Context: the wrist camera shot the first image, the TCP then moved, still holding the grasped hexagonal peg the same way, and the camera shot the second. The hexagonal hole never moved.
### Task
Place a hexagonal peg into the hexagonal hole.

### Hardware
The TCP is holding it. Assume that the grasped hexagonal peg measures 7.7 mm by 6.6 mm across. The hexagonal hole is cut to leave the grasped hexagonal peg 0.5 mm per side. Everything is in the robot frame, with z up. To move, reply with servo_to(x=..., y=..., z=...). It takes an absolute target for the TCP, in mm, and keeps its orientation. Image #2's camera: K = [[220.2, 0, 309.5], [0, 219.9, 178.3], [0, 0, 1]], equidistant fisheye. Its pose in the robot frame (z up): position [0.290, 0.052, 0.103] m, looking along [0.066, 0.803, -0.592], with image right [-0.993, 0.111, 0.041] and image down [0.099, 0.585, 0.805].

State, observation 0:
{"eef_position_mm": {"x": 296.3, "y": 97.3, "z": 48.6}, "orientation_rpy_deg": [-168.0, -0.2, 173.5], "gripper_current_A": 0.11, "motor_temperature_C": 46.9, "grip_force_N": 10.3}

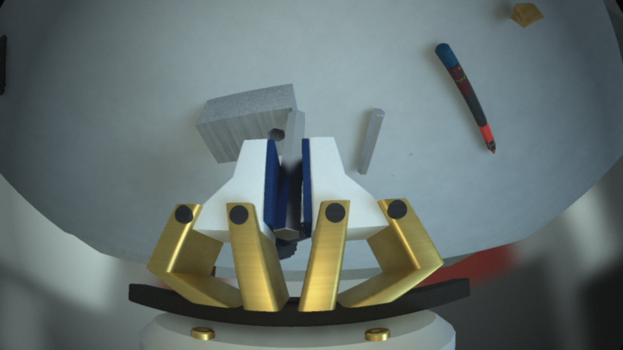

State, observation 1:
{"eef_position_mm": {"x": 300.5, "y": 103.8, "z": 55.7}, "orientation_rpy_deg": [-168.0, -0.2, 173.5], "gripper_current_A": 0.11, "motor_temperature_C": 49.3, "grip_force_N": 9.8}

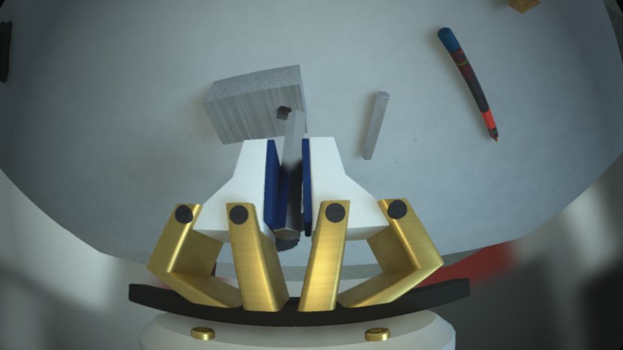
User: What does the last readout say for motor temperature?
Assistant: 49.3 C
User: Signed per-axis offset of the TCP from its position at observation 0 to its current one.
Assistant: {"x": 4.2, "y": 6.5, "z": 7.1}
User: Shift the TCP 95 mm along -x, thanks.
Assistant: servo_to(x=205.5, y=103.8, z=55.7)
